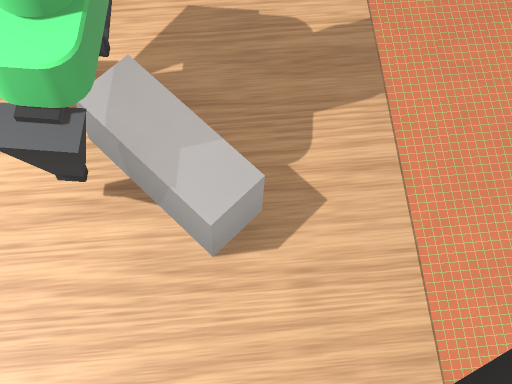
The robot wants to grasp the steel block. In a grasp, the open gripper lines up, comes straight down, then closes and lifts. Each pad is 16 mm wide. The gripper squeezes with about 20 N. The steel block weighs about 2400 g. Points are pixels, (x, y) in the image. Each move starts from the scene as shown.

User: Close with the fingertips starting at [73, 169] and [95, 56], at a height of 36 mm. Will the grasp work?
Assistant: No

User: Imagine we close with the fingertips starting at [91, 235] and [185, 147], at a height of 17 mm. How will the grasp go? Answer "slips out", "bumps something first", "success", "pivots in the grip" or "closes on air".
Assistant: bumps something first
